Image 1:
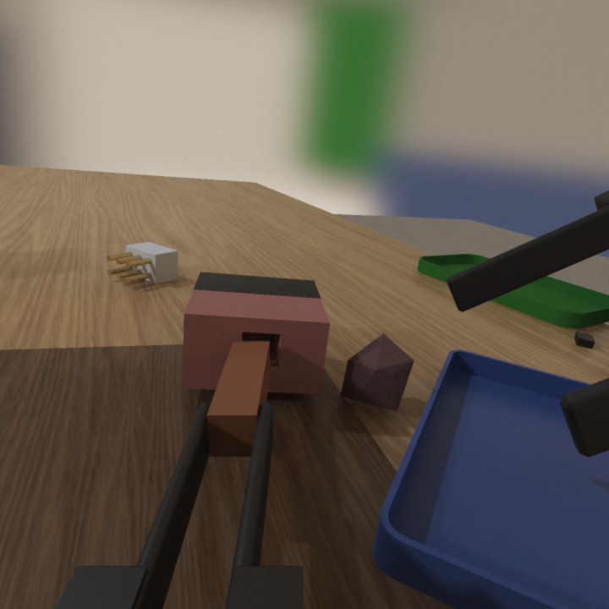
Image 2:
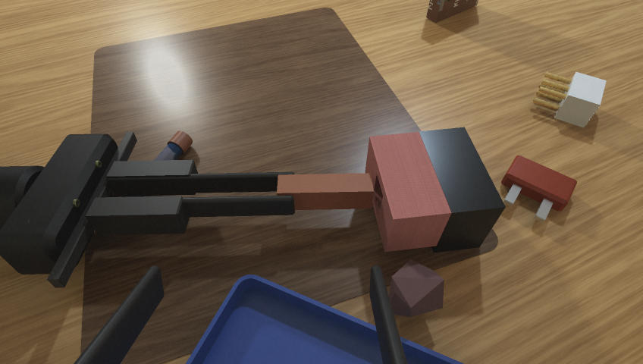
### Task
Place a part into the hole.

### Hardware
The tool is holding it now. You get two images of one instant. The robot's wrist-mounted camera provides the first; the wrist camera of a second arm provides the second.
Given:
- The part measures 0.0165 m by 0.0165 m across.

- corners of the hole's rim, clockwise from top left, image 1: (243, 332), (280, 334), (277, 368), (240, 366)
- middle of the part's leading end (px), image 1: (252, 357)
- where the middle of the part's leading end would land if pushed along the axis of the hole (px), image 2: (376, 190)
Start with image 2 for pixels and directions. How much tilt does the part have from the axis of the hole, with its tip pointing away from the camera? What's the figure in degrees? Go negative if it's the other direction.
-3
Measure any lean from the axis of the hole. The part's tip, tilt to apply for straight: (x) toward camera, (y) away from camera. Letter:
y
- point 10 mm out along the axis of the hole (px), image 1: (260, 360)
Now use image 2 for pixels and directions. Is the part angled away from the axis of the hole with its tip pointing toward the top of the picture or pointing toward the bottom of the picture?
down
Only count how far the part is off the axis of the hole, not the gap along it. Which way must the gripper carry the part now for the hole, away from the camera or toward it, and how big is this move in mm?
Toward the camera, 4 mm.
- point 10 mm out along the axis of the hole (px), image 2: (362, 194)
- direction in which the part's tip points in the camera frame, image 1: [0.00, -0.33, 0.94]
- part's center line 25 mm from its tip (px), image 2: (332, 191)
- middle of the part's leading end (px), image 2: (371, 190)
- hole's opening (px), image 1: (260, 350)
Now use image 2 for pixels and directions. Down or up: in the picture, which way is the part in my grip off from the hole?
up
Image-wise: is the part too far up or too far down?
Too far up
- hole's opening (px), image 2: (378, 192)
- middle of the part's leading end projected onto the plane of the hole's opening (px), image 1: (252, 354)
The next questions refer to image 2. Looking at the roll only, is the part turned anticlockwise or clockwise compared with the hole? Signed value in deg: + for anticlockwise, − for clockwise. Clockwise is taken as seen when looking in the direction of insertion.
+6
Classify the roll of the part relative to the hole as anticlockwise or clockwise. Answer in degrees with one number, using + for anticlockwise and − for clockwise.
+6
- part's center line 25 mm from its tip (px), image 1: (245, 384)
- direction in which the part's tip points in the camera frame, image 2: [1.00, -0.02, 0.02]
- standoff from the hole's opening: 0.4 cm
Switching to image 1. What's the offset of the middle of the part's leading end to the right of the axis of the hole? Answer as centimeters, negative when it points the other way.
-0.4
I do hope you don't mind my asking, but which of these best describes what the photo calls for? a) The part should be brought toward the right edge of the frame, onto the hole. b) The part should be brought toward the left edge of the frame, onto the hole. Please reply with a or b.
a
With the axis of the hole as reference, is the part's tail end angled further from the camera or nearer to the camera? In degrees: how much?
nearer, 1°
